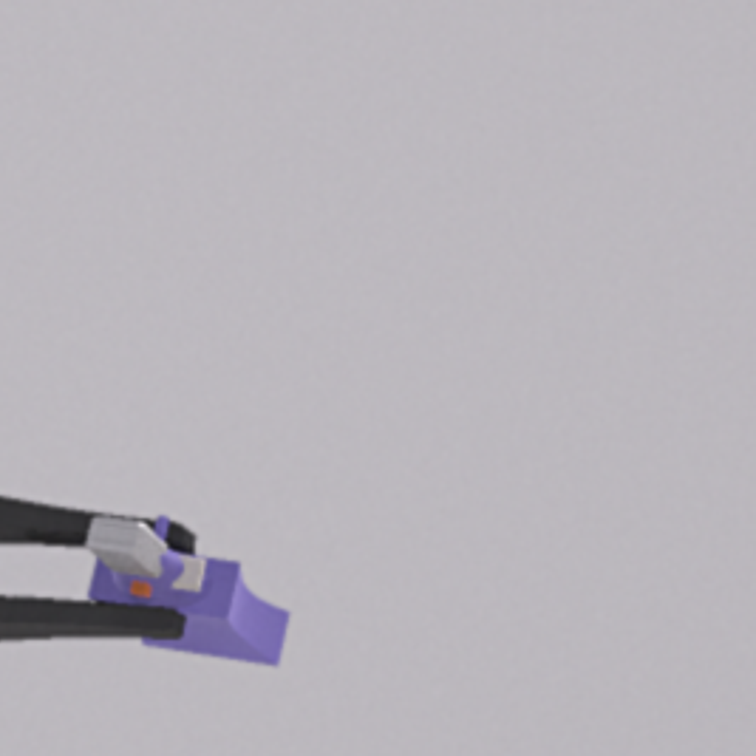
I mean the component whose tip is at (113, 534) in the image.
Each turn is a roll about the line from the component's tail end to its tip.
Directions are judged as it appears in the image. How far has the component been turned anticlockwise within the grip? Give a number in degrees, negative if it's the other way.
-4

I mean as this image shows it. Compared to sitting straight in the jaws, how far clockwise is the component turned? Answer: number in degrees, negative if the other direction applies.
4
